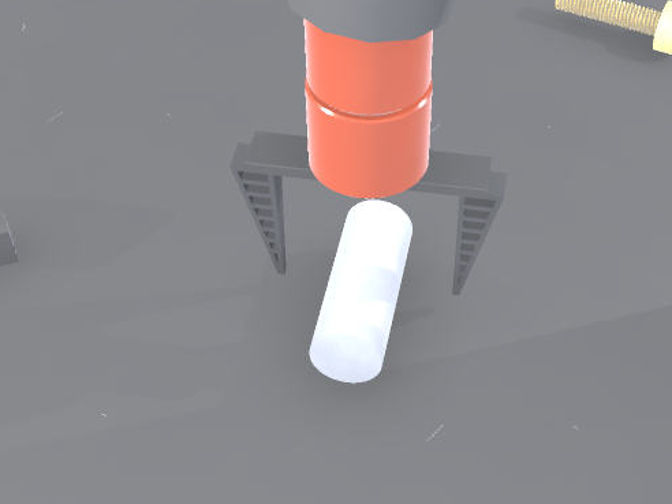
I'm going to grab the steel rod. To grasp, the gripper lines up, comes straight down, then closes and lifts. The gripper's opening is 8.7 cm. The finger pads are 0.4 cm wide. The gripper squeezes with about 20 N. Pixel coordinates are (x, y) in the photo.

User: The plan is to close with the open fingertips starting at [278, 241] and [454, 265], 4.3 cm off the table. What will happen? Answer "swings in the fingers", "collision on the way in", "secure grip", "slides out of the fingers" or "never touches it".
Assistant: never touches it
